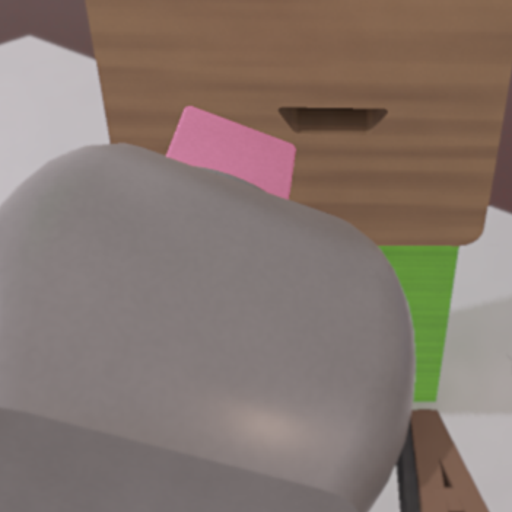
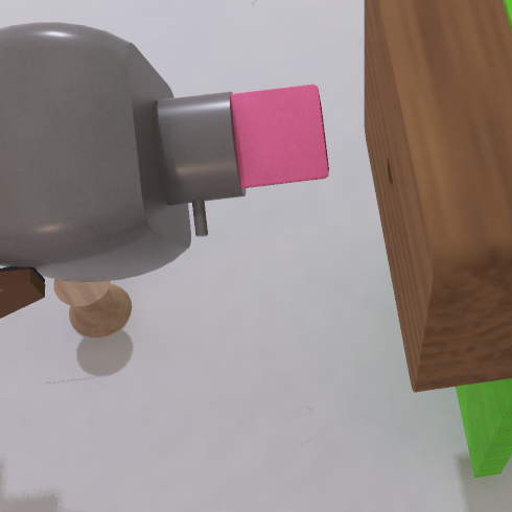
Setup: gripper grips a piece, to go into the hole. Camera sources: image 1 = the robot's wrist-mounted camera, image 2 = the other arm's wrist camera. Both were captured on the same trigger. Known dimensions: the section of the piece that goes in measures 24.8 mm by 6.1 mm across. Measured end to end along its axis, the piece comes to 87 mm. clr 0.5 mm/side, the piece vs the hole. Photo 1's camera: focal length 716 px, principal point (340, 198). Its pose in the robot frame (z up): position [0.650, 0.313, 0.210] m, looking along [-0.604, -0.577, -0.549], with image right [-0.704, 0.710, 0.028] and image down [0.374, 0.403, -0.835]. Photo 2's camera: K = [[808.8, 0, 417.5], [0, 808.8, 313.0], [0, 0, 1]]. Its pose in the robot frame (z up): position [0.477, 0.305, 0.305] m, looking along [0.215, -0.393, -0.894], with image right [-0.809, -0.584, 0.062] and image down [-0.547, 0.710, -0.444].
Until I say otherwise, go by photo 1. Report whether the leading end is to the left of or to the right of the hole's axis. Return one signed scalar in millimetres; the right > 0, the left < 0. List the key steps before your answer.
Leading end at (238, 135), hole at (332, 121)
Gap along the axis ≈ 15.3 mm
Pushed straight in, it lands at (244, 104)
Its miss has a component of 89.3 px to the left
Scale that way ≈ 4.28 px/mm
Offset = 89.3 / 4.28 = 20.9 mm
=> -20.9
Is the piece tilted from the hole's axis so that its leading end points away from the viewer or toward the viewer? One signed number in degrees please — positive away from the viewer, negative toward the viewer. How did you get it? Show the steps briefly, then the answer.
Leading end at (238, 135)
50 mm back along its center line: (192, 309)
If it were straight, that would be at (206, 287)
The difference has a component of 23.6 px away from the viewer
At about 4.75 px/mm, that's 23.6 / 4.75 = 5.0 mm
Its tail end leans asin(5.0 / 50) = 6° that way, so its leading end points toward the viewer
=> -6
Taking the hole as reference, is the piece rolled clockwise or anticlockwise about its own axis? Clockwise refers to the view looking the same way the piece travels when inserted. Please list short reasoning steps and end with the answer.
Across its leading end, its midline runs from (187, 116) to (287, 154)
Matched to the hole, that would run from (185, 133) to (291, 137)
So it's rolled about 22° clockwise
=> clockwise
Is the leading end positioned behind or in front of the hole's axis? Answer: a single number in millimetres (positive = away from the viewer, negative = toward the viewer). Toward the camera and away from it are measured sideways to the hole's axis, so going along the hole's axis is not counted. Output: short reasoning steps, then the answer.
Photo 1: leading end at (238, 135), hole at (332, 121)
Photo 2: leading end at (324, 133), hole at (394, 201)
Let g be the gap along the axis, d the offset away from photo 1's camera, and s the offset to the right in photo 1
s ≈ -20.9 mm
In photo 1 it looks 2.6 mm out along the axis: 0.46 g + 0.88 d + 0.12 s = 2.6
In photo 2 it looks 16.2 mm out along the axis: 0.99 g + 0.11 d - 0.06 s = 16.2
Solving: g = 15.3 mm, d = -2.2 mm
=> -2.2
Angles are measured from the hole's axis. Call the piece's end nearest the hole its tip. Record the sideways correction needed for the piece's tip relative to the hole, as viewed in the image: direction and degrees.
Left, 2°
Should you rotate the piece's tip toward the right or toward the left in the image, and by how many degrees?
Toward the left, 2°
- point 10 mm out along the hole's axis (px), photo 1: (333, 141)
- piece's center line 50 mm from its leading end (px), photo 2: (131, 156)
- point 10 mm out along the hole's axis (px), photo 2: (355, 205)
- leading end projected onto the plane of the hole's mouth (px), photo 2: (382, 127)
